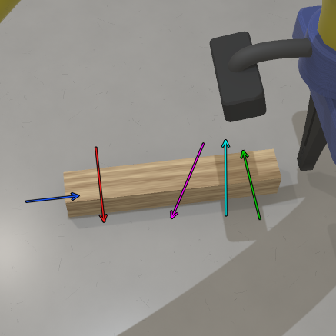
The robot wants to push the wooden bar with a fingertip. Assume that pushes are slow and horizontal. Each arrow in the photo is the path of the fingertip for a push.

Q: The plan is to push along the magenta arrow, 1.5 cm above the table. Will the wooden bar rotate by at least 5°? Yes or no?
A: Yes
